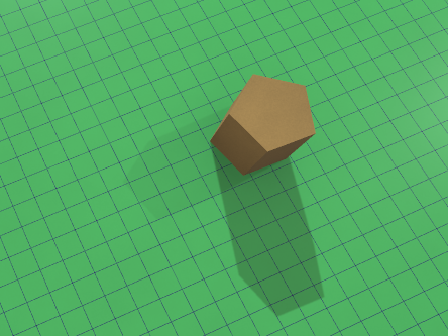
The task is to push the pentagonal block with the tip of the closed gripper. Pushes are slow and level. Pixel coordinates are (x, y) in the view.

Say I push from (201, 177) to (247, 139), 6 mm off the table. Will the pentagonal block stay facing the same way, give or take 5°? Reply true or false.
true
